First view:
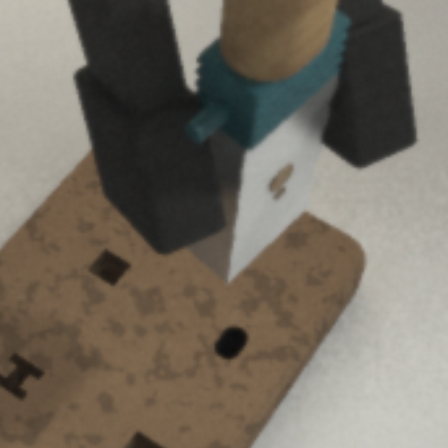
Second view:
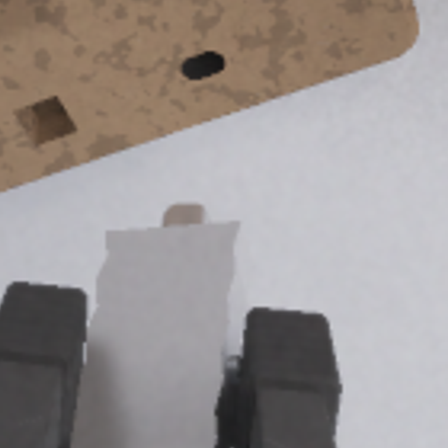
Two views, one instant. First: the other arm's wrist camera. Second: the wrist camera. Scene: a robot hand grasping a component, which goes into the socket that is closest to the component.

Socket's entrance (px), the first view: (231, 342)
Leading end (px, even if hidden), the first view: (242, 245)
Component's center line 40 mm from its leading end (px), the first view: (269, 67)
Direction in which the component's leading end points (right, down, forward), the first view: [0.05, 0.55, 0.83]
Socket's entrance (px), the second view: (202, 65)
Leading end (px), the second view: (186, 211)
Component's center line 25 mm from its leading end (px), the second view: (159, 395)
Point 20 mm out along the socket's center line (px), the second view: (204, 169)
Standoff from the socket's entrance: 26.8 mm
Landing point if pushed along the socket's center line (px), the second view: (187, 68)
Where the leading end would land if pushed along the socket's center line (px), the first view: (221, 351)
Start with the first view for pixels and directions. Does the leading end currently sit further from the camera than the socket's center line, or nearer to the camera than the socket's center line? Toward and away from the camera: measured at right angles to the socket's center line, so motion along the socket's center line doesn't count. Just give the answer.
Nearer
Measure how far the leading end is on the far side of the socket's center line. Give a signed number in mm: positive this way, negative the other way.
-1.7
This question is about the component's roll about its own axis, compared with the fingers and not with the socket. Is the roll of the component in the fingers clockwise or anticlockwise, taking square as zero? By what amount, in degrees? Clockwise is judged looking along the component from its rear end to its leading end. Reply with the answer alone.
Anticlockwise, 18°
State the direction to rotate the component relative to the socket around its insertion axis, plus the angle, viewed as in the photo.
counterclockwise, 10°
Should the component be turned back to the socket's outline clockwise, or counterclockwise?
counterclockwise
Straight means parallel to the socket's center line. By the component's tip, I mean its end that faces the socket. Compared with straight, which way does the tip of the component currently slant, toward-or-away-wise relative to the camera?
Away from the camera
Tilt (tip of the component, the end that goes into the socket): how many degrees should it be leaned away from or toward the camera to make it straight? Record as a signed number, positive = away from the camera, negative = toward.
-8°
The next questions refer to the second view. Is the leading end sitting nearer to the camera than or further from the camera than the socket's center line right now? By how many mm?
Further, 0.4 mm
